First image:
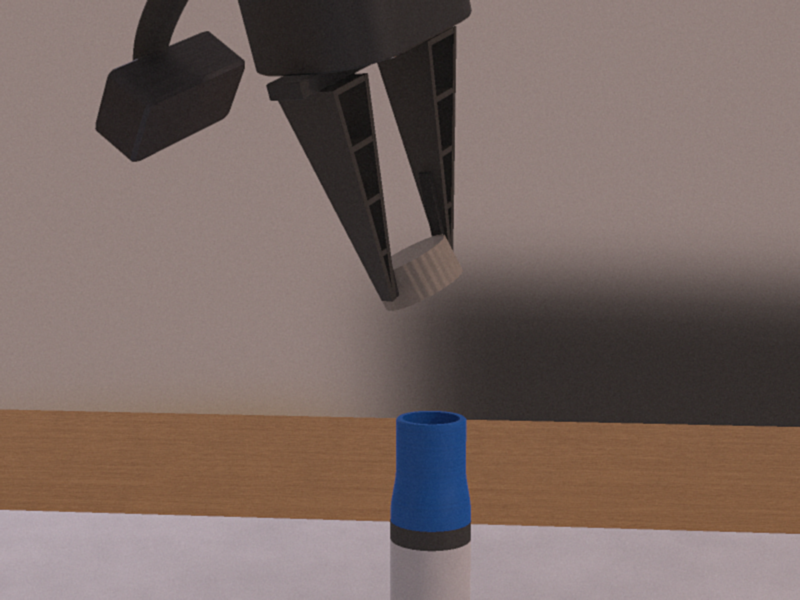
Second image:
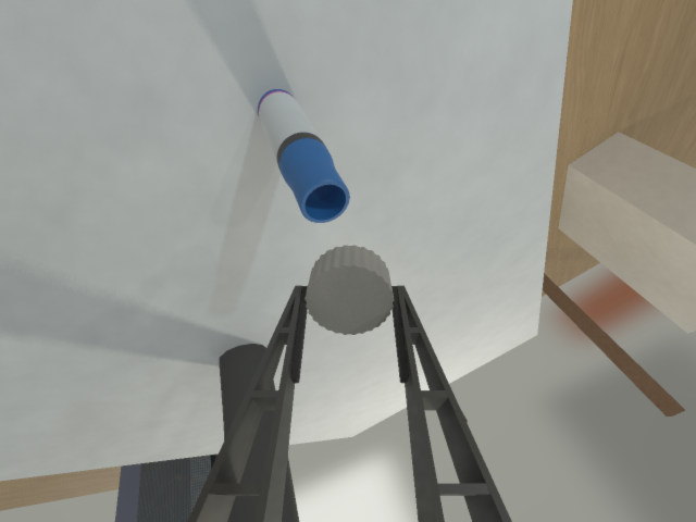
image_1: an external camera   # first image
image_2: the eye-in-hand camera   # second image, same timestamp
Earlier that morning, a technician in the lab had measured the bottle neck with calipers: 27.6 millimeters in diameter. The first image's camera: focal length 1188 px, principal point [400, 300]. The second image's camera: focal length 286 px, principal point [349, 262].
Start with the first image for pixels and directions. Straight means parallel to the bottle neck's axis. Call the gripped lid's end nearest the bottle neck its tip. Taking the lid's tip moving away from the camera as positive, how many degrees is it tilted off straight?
7°
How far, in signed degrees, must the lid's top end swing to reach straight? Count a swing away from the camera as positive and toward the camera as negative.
+7°
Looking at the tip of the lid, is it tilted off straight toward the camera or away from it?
Away
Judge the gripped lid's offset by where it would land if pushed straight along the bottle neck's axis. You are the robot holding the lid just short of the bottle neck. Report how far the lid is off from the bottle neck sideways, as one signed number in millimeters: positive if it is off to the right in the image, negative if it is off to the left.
-2.9 mm
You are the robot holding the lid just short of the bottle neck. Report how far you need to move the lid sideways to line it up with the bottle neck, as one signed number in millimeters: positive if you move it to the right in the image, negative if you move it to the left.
+2.9 mm
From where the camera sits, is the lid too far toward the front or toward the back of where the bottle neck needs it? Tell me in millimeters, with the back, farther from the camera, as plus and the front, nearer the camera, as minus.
-5.0 mm
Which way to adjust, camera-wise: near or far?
Far.
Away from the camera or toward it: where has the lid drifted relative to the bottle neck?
Toward it
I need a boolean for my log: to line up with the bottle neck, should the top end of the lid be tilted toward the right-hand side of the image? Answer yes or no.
yes
